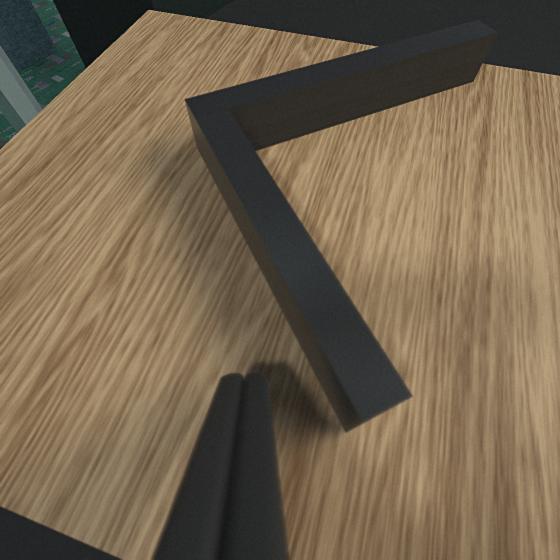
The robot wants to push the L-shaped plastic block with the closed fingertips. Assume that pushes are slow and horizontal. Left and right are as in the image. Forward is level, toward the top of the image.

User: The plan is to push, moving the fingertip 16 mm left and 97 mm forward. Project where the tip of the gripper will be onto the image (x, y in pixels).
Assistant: (218, 151)

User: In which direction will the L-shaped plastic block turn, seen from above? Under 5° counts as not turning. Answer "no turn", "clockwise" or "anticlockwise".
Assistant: no turn

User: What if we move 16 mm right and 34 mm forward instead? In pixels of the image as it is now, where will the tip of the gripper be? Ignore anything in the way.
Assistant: (296, 278)
